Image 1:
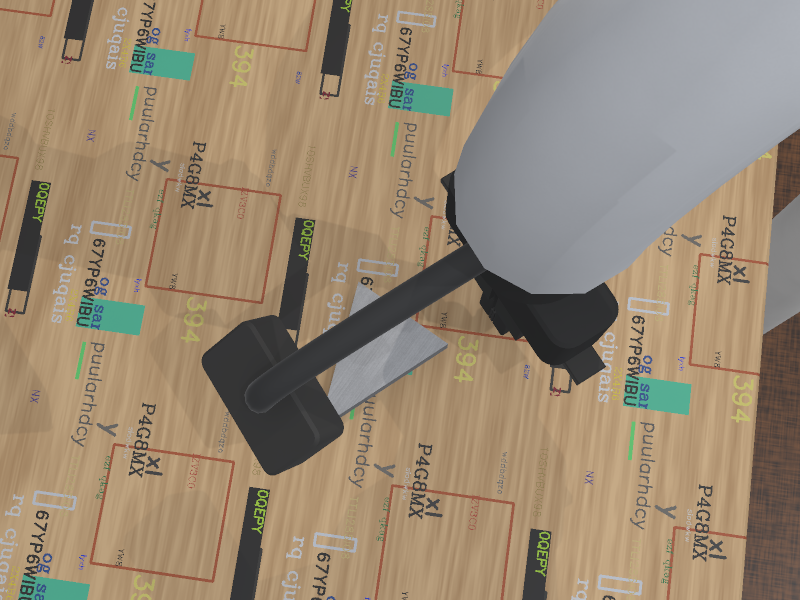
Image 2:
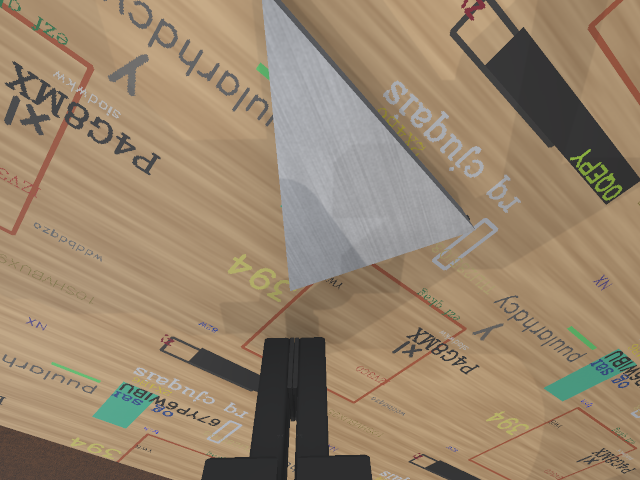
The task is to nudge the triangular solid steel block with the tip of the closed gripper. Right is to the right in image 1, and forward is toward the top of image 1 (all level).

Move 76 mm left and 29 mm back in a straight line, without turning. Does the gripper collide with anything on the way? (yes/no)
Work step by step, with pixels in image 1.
Path of the gripper's tip: (505, 309) to (366, 360)
Height above the table: 8 mm to 8 mm
After 28 mm, a finger hits the triangular solid steel block at (448, 343).
Answer: yes
